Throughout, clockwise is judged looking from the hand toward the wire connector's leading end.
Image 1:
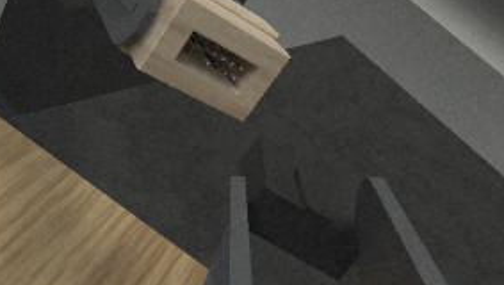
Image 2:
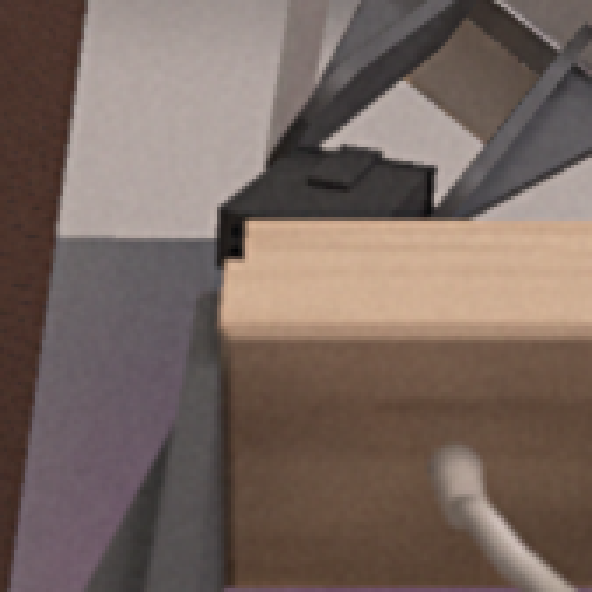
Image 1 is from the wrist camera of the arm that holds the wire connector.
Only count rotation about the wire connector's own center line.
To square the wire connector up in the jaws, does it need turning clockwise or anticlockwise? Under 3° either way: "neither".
Anticlockwise
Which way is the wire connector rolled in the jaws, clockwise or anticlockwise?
Clockwise
